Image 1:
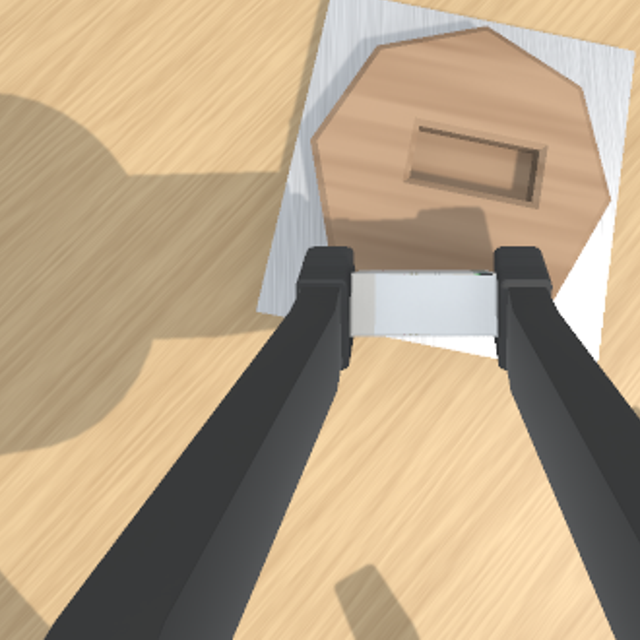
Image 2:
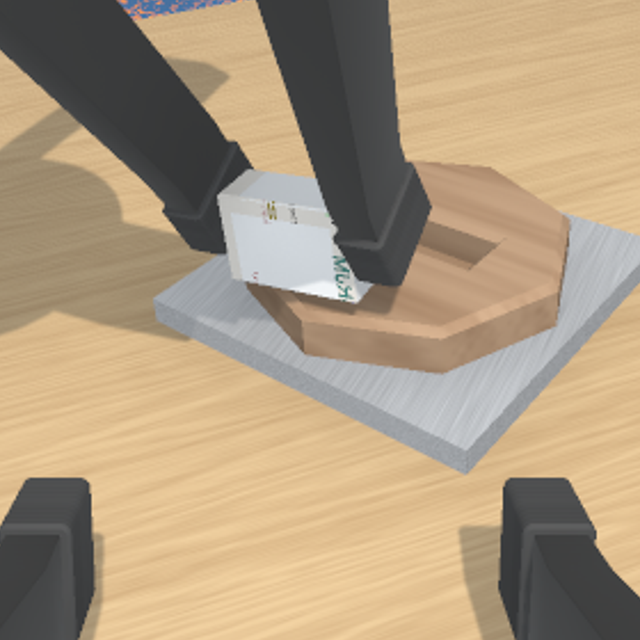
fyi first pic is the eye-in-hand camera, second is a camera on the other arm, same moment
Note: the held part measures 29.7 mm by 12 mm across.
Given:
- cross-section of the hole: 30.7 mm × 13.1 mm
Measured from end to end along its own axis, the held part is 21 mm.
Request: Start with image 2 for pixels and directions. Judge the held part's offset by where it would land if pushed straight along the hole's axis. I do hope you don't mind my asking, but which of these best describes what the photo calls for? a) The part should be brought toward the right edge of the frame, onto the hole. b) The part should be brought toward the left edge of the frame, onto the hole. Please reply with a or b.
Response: a
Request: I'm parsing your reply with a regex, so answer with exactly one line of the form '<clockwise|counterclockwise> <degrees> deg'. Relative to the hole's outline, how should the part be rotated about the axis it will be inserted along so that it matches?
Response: clockwise 11 deg
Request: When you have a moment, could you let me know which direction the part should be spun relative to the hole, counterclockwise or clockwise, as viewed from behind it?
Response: Clockwise
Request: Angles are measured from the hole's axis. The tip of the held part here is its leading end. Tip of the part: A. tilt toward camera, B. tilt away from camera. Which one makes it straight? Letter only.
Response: B
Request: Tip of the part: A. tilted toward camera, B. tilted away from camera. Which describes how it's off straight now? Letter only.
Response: A
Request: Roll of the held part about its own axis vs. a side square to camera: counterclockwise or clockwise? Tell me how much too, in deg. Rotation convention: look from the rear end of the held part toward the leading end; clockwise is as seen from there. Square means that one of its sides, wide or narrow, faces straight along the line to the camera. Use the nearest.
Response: 33° clockwise
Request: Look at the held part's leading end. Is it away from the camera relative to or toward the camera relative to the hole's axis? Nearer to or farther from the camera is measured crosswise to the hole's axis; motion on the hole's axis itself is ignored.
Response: Toward
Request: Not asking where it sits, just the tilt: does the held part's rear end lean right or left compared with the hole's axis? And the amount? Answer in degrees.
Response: 3° left
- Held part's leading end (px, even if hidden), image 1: (423, 298)
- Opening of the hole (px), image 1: (476, 163)
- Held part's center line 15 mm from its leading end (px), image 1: (423, 302)
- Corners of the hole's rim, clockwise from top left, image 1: (419, 124), (541, 149), (533, 202), (409, 177)
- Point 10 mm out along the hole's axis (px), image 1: (482, 158)
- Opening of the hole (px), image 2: (424, 230)
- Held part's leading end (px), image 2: (307, 277)
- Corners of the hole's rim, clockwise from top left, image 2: (353, 224), (386, 200), (497, 237), (466, 265)
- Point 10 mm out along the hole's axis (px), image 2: (423, 193)
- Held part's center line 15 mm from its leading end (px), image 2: (297, 214)
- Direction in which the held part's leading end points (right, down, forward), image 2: [0.13, 0.87, 0.47]
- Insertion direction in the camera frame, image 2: [0.08, 0.85, 0.52]
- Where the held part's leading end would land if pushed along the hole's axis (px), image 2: (308, 291)
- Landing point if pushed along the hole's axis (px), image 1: (422, 297)
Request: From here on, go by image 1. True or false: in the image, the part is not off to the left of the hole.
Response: False
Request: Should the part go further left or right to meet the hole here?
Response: right
